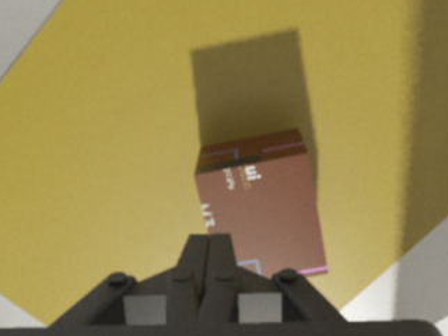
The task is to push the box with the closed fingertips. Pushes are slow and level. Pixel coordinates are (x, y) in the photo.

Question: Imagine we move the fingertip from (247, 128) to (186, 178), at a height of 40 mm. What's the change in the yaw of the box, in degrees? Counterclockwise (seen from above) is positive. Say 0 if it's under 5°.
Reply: 21
